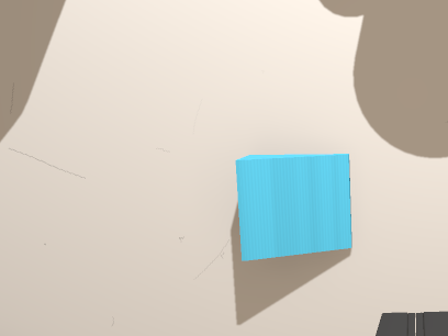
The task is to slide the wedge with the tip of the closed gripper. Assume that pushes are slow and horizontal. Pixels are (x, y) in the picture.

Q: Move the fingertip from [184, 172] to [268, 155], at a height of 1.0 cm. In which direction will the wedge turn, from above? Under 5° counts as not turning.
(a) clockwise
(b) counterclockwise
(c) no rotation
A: a
